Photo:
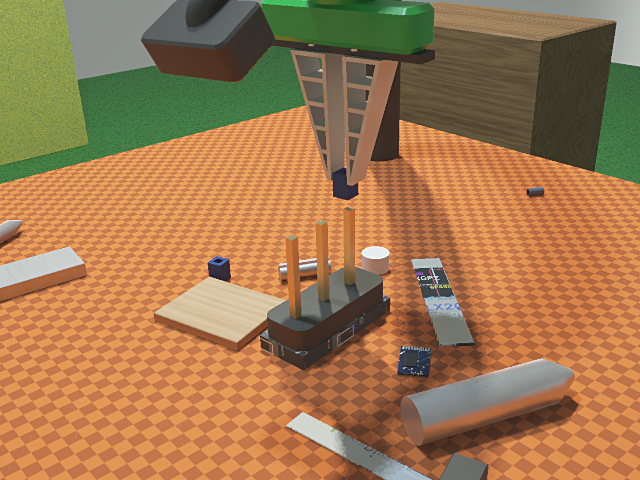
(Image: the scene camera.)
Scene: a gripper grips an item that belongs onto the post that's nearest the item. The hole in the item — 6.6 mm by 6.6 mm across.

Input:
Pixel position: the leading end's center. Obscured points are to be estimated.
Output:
[345, 195]
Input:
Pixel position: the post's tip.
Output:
[349, 208]
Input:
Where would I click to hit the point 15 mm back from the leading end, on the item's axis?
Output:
[345, 176]
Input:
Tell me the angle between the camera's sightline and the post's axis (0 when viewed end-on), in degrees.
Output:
67°
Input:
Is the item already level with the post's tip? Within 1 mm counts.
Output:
No
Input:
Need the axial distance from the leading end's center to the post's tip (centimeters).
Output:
1.01 cm
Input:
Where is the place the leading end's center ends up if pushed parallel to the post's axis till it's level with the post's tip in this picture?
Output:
[345, 208]
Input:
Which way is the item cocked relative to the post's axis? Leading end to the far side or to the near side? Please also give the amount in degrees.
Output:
0°
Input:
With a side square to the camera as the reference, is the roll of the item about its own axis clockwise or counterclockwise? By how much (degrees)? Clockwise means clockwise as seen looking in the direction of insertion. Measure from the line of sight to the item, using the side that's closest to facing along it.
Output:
Clockwise, 36°
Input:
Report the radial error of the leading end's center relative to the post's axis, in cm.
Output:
0.23 cm
